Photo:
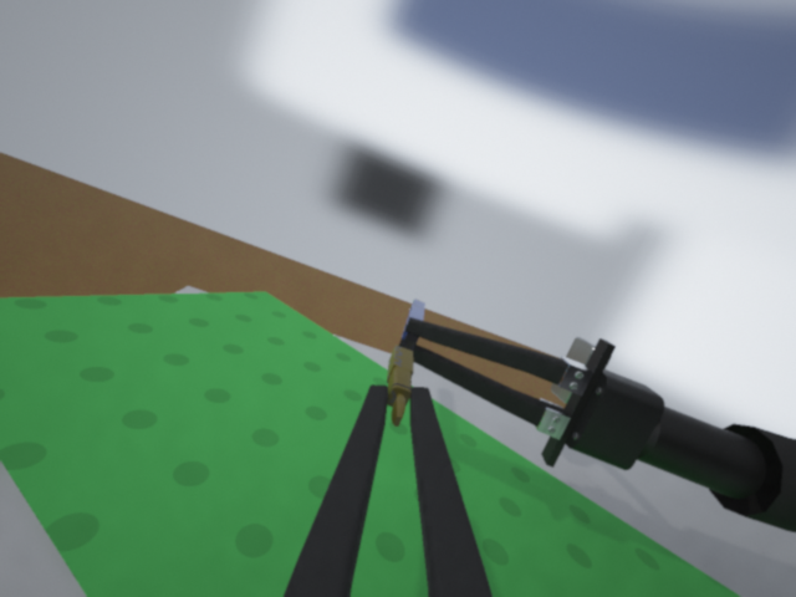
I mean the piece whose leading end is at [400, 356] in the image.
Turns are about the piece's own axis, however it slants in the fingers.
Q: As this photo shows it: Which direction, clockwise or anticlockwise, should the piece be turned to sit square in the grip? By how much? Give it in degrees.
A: anticlockwise, 18.8°
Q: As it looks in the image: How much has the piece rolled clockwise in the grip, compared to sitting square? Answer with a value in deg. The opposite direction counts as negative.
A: 18.8
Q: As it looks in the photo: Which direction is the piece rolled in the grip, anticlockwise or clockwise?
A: clockwise
